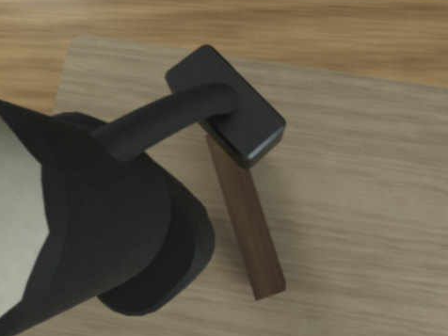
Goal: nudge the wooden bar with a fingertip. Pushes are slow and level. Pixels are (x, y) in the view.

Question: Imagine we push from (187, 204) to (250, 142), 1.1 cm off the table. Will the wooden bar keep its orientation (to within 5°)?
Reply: No
